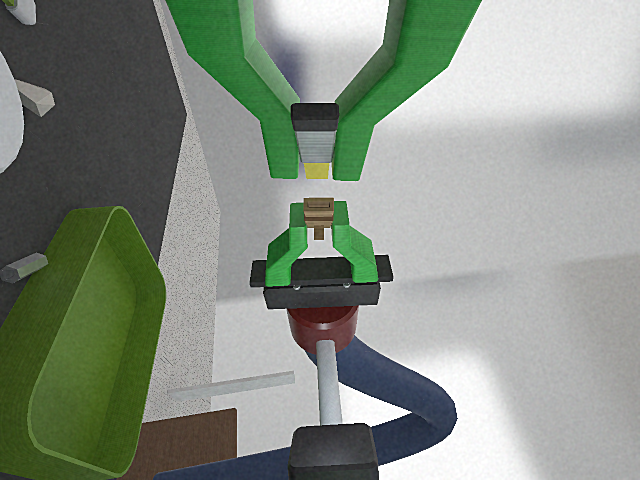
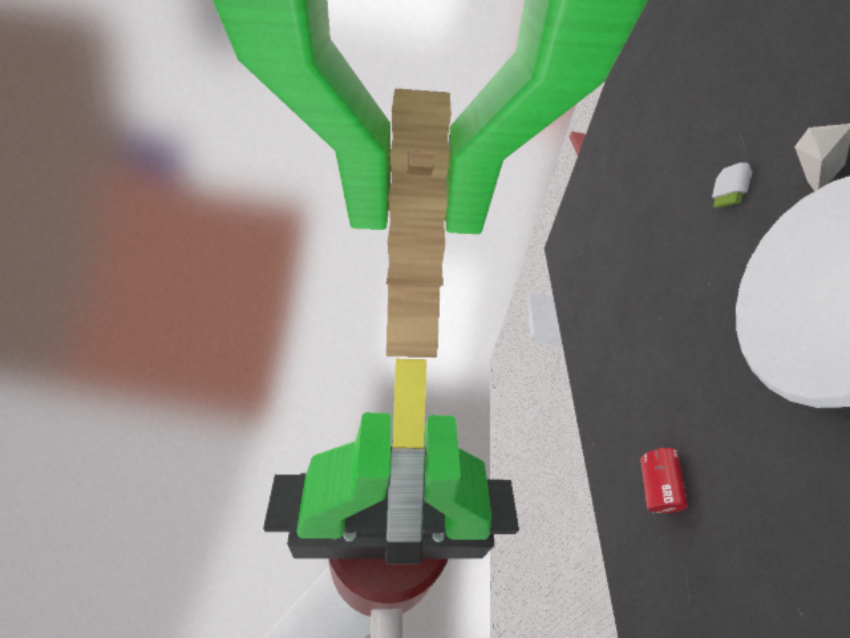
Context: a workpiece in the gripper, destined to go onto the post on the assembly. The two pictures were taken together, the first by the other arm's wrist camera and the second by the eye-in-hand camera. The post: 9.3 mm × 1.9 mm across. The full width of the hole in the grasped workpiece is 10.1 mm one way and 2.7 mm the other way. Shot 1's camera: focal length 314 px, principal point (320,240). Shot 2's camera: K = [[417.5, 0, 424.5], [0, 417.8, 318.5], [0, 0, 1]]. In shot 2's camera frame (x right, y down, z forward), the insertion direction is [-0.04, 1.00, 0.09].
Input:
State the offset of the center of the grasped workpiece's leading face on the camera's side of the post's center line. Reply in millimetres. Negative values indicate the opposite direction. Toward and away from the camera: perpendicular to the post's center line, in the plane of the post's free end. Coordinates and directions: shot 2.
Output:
11.6

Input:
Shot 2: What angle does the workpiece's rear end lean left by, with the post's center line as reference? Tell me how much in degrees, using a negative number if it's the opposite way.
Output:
0

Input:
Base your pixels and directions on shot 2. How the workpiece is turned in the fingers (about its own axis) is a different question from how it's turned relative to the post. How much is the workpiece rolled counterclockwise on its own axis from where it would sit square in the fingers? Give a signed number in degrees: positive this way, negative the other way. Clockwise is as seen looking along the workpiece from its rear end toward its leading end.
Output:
2

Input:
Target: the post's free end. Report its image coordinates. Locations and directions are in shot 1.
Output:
(317,177)

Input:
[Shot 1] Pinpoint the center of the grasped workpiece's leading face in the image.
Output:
(318,204)

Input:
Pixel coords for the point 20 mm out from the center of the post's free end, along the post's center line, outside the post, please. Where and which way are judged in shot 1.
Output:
(317,186)

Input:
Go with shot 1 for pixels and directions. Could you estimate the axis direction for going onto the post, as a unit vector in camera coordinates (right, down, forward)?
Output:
[0.00, -0.04, -1.00]

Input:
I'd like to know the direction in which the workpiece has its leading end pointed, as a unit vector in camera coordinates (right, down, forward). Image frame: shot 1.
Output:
[0.00, -0.04, -1.00]

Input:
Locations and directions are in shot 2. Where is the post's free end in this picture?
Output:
(411,359)

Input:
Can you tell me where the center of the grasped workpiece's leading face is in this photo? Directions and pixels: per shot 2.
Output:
(411,355)

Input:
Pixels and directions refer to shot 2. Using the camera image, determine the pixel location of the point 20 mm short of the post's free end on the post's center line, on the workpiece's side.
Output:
(413,292)

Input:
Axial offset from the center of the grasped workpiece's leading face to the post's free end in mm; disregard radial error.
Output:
3.2 mm

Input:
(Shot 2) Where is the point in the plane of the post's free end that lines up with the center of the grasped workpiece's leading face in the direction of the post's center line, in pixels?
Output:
(410,366)

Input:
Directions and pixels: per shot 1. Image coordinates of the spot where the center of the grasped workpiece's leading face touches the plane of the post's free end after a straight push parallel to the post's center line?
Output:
(318,203)
